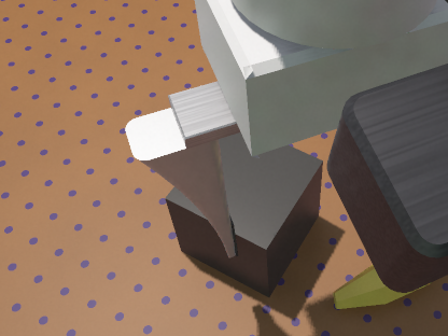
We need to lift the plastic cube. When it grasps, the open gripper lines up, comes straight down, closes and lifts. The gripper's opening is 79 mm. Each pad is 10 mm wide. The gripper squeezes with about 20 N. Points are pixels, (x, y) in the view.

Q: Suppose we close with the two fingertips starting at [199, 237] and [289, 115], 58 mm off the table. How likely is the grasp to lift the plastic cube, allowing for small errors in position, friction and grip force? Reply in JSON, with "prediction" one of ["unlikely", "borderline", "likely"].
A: {"prediction": "unlikely"}
